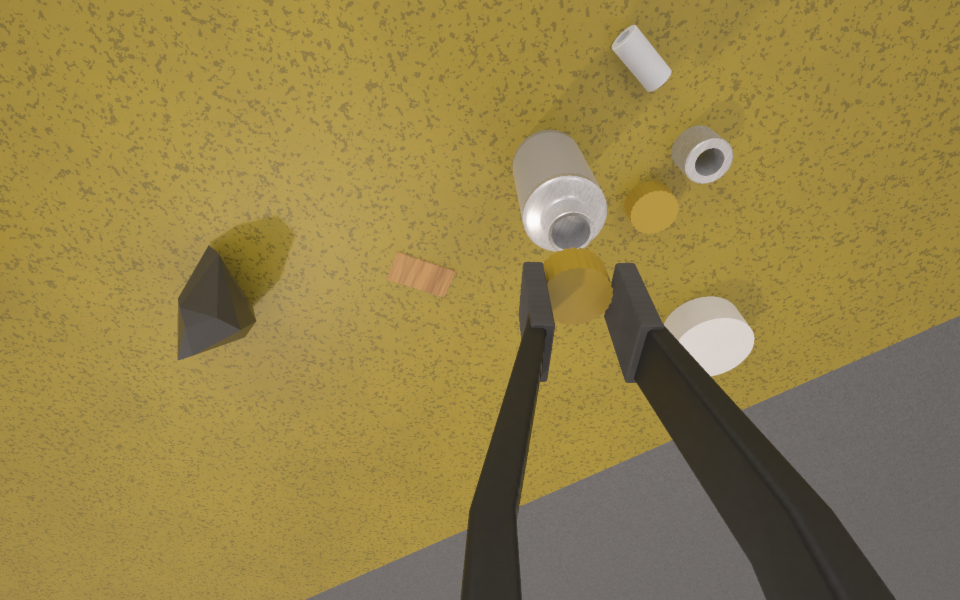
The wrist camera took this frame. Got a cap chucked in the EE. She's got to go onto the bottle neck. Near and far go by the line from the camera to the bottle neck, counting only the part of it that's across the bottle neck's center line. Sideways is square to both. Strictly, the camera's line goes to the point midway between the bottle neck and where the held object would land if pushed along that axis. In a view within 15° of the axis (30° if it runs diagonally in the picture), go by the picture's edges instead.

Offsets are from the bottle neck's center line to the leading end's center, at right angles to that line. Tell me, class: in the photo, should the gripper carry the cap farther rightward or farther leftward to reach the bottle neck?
It should carry it farther rightward.
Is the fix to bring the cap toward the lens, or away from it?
Toward the lens, 4.1 mm.
